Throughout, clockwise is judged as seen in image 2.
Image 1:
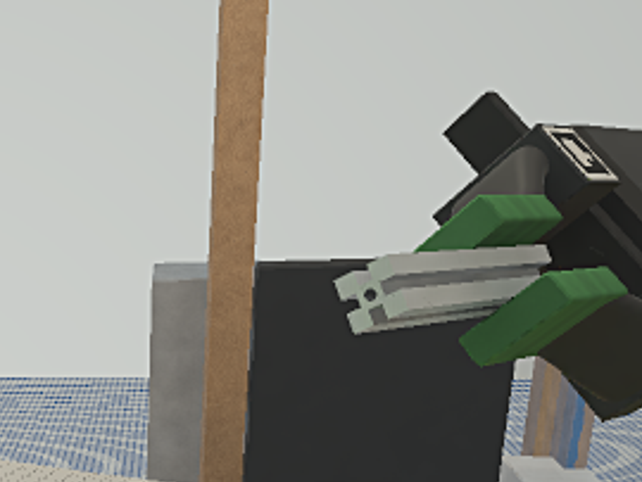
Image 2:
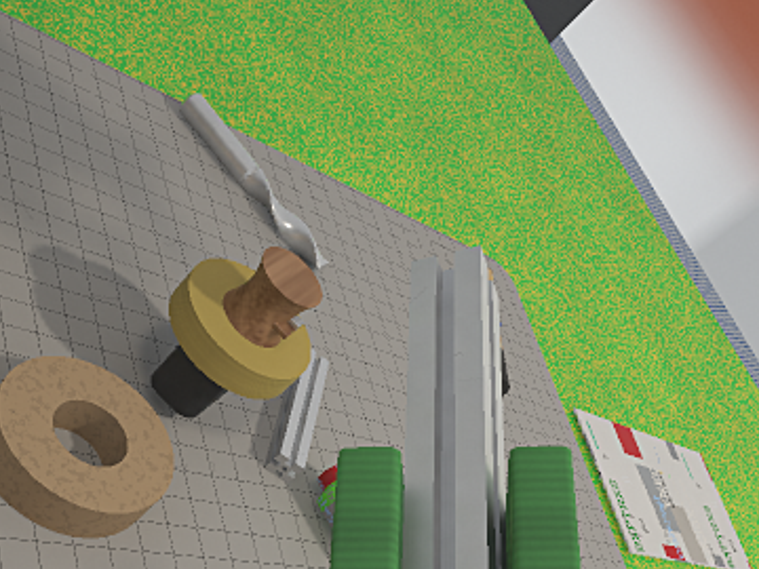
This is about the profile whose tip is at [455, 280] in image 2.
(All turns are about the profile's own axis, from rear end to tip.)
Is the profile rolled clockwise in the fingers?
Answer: no
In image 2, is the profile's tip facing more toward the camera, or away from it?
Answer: away
